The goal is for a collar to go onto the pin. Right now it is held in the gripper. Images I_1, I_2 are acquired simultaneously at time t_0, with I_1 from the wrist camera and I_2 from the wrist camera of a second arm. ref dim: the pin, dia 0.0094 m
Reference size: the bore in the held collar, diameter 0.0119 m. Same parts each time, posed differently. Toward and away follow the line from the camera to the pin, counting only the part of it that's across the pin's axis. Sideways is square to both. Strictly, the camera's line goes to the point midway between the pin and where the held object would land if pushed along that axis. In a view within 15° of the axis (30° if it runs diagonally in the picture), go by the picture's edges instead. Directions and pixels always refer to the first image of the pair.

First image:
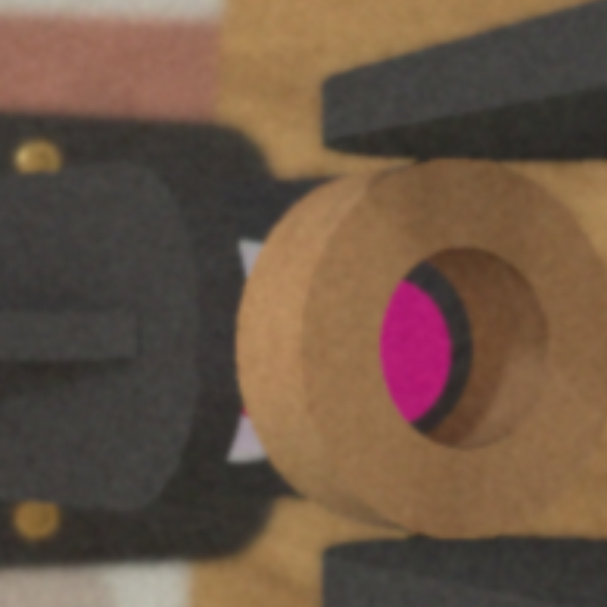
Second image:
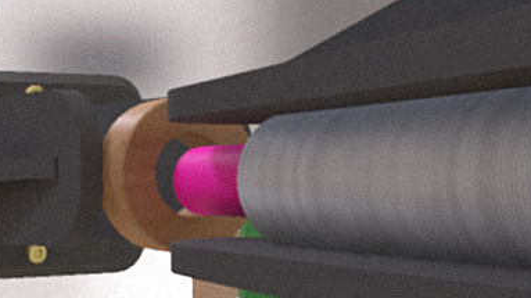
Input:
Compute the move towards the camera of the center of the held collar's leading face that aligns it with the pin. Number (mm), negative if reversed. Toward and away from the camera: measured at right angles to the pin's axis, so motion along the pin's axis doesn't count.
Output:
-0.9
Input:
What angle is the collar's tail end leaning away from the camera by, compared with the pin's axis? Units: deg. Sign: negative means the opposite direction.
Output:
0
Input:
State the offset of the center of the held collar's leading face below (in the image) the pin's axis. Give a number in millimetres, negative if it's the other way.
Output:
-0.3
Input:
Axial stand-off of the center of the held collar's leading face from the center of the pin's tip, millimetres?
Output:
2.1 mm

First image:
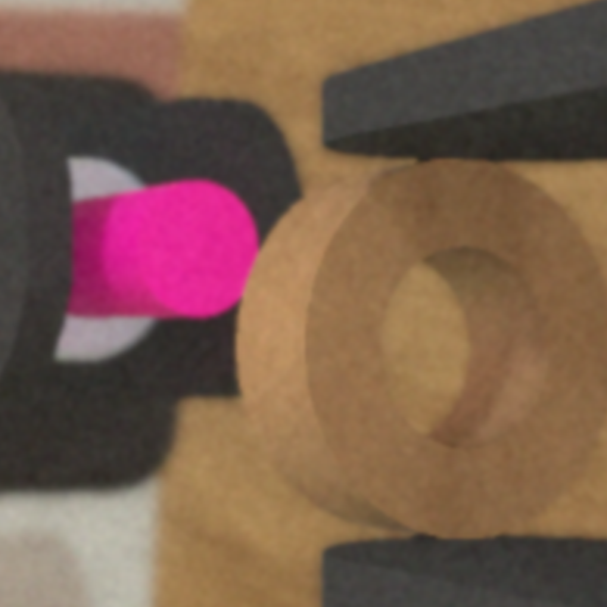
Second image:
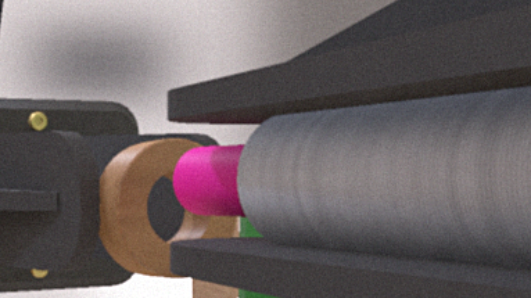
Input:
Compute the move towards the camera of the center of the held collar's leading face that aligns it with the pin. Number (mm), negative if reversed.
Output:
3.9
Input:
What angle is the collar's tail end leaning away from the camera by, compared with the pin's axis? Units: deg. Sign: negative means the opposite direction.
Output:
2
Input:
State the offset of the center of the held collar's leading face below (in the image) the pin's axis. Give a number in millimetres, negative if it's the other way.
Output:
7.1
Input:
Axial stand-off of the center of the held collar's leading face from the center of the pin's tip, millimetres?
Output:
17.7 mm

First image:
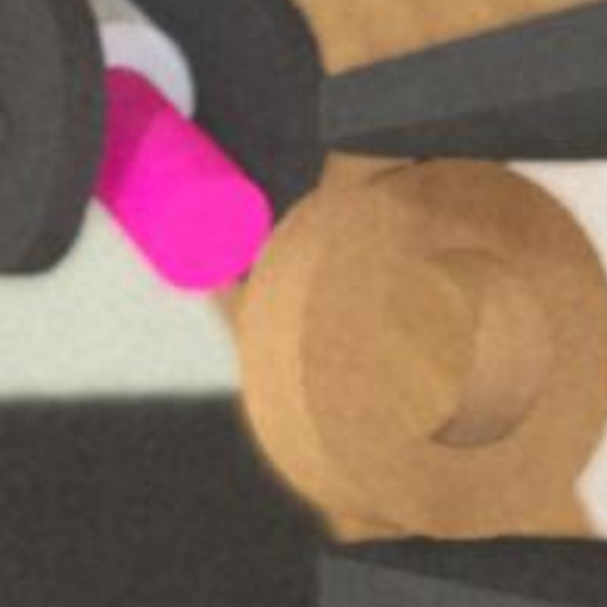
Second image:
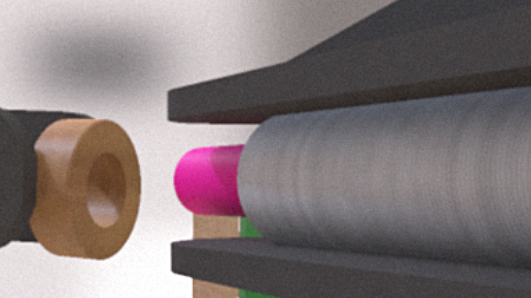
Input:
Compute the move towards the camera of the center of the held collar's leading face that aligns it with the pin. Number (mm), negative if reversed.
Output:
-1.4
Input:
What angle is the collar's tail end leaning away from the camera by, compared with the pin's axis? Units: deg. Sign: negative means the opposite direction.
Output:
-22
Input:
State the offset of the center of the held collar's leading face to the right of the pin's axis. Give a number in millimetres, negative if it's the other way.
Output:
3.8
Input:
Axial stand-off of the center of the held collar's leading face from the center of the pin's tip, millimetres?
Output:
21.7 mm

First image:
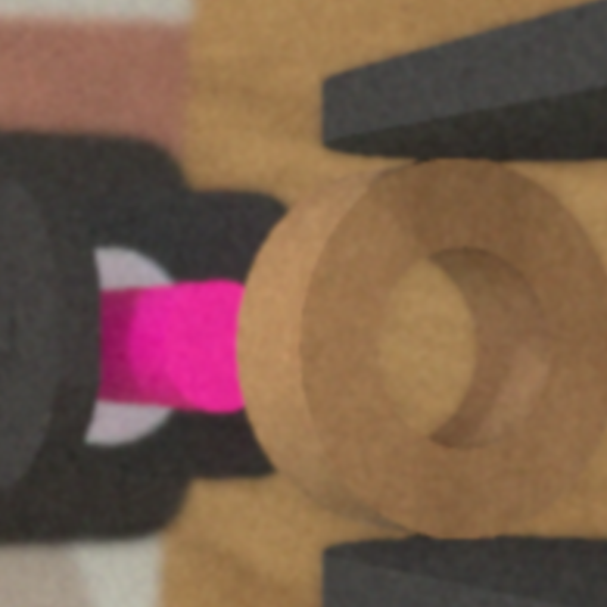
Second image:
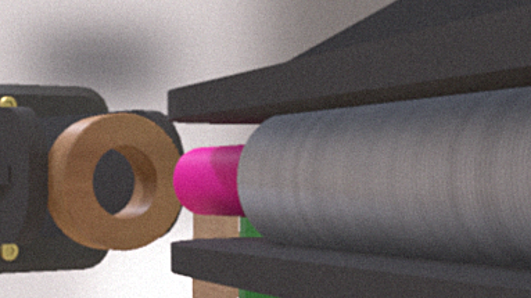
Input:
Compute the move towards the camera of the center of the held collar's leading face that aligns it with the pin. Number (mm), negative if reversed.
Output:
0.0
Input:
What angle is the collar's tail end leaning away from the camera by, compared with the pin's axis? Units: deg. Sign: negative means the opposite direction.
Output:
0
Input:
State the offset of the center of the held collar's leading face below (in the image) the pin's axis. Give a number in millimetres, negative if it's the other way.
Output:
0.0
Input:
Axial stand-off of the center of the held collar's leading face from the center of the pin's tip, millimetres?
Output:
22.8 mm

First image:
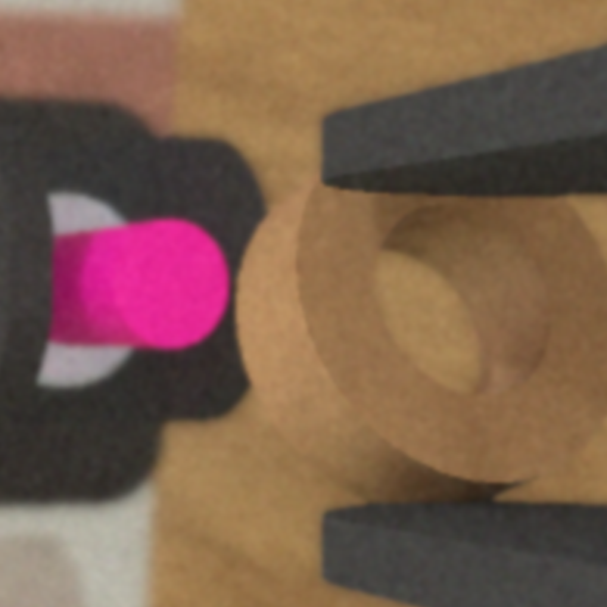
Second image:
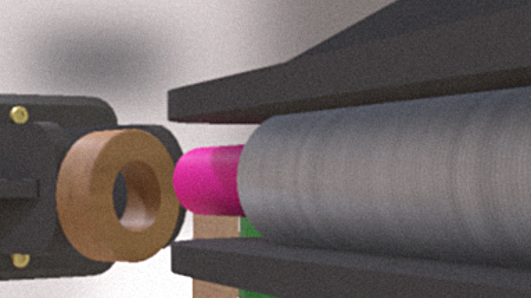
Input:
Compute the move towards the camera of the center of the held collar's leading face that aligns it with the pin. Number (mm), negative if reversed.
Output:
2.2
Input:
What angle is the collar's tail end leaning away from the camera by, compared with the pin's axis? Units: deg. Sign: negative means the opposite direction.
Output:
1
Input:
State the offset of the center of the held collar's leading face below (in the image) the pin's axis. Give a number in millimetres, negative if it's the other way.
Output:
4.3
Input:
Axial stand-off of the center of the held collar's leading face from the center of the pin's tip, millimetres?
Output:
26.5 mm
